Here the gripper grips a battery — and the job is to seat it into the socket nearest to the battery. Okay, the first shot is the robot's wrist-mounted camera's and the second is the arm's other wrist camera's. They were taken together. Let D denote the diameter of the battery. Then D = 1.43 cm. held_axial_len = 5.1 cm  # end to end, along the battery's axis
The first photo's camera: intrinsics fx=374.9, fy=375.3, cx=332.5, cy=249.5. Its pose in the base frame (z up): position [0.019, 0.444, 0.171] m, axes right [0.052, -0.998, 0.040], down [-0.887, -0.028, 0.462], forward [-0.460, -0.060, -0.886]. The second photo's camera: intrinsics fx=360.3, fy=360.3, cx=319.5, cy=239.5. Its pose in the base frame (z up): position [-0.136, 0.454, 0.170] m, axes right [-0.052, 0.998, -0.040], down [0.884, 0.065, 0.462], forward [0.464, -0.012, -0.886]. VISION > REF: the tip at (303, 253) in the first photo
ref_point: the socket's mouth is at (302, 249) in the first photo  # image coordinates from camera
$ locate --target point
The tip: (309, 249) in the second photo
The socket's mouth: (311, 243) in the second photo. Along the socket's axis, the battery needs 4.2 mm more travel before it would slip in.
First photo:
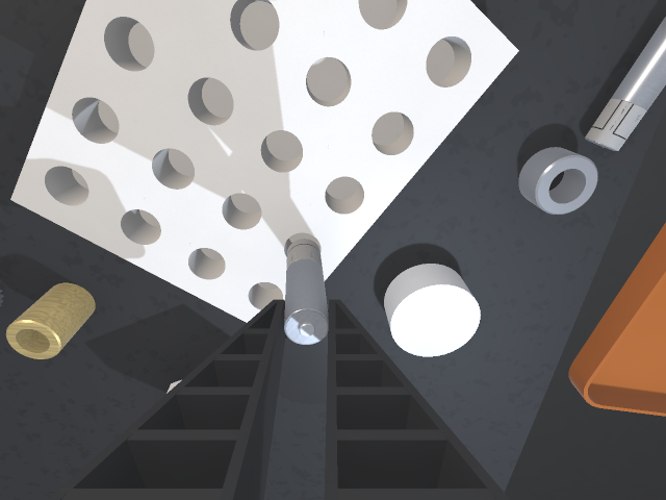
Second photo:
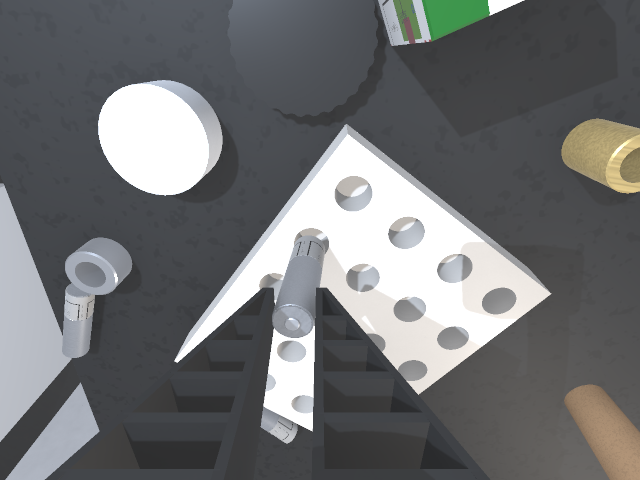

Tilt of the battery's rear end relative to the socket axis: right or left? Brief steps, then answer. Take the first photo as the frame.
Tip at (303, 253)
50 mm back along its center line: (306, 328)
If it were straight, that would be at (299, 328)
The difference has a component of 7.6 px right
At about 3.21 px/mm, that's 7.6 / 3.21 = 2.4 mm
Its rear end leans asin(2.4 / 50) = 3° that way, so its tip points left
So: Right
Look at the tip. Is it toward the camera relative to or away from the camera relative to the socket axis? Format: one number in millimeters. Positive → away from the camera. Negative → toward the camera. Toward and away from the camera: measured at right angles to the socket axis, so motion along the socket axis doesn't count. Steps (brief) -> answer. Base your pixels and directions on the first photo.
The first photo: tip at (303, 253), socket at (302, 249)
The second photo: tip at (309, 249), socket at (311, 243)
Let g be the gap along the axis, d the offset away from the first photo's camera, and s the offset to the right in the first photo
s ≈ 0.6 mm
In the first photo it looks 1.5 mm out along the axis: 0.46 g + 0.89 d = 1.5
In the second photo it looks 2.4 mm out along the axis: 0.48 g - 0.88 d + 0.03 s = 2.4
Solving: g = 4.1 mm, d = -0.5 mm
So: -0.5
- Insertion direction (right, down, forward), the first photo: [-0.04, -0.46, 0.89]
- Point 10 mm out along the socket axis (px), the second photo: (310, 254)
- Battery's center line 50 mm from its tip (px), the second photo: (292, 322)
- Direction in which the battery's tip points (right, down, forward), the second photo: [0.09, -0.46, 0.88]
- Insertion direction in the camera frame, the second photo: [0.04, -0.46, 0.89]
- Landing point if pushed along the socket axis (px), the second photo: (310, 244)
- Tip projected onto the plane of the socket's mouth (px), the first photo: (304, 248)
